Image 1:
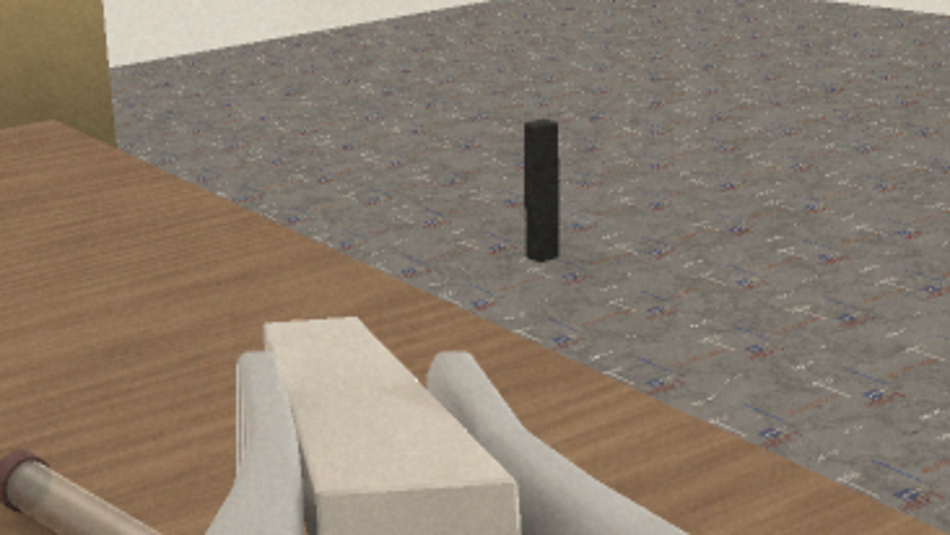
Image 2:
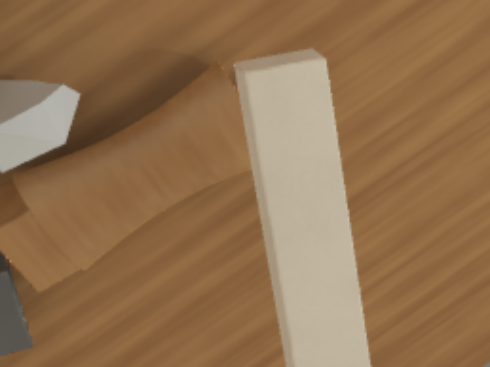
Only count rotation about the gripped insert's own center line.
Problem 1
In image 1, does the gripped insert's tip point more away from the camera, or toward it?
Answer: away
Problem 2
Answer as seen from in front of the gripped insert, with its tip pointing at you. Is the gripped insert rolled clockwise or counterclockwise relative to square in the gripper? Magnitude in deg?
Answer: 4 deg clockwise
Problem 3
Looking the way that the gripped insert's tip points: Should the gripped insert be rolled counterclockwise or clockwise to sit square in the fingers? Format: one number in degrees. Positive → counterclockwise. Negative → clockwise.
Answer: -4
